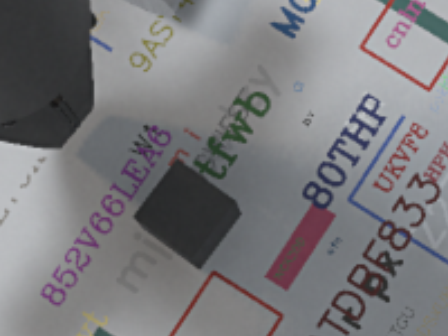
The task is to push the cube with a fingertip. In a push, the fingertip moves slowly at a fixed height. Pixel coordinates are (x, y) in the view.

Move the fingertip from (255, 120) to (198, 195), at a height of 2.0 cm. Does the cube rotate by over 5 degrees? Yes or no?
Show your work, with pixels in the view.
In the view, it goes mostly down.
The center of mass is at (188, 215). Projected to the push's height, it's at (186, 211).
The push's line passes through the center of mass.
Pushing down, through the center of mass, slides it with almost no turn.
Answer: No
